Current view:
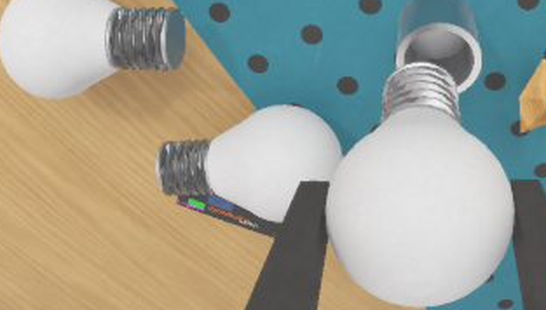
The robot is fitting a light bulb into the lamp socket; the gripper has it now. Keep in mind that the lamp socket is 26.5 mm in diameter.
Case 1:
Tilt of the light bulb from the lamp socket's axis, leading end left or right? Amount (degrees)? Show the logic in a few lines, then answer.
Leading end at (420, 91)
50 mm back along its center line: (420, 195)
If it were straight, that would be at (420, 186)
The difference has a component of 1.2 px left
At about 3.58 px/mm, that's 1.2 / 3.58 = 0.3 mm
Its rear end leans asin(0.3 / 50) = 0° that way
=> 0°
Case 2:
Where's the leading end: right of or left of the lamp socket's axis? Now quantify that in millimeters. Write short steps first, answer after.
Leading end at (420, 91), lamp socket at (439, 61)
Gap along the axis ≈ 21.2 mm
Pushed straight in, it lands at (420, 61)
Its miss has a component of 18.6 px left
Scale that way ≈ 2.68 px/mm
Offset = 18.6 / 2.68 = 6.9 mm
=> 6.9 mm left
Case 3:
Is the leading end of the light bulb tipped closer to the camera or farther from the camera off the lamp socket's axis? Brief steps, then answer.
If it were straight, the light bulb would be seen about 32° from end-on
It's seen about 36° from end-on
Its rear end leans 36 - 32 = 4° farther from the camera, so its leading end points closer to the camera
=> closer
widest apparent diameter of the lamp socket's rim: 71 px
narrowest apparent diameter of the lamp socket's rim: 61 px
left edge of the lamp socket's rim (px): (403, 62)
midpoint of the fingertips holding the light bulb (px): (419, 195)
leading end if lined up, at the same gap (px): (440, 91)
